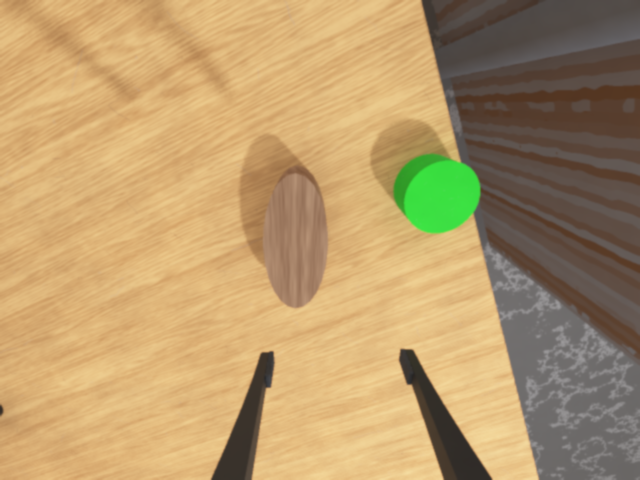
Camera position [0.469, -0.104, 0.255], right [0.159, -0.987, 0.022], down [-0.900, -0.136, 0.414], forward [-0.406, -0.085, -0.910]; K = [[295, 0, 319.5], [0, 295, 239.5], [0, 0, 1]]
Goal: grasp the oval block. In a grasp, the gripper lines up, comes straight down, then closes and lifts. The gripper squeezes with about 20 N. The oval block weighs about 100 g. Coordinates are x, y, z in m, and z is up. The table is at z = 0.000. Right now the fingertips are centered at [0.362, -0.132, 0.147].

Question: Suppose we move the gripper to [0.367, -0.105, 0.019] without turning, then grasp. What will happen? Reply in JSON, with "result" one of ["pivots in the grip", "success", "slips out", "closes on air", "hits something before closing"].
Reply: {"result": "success"}
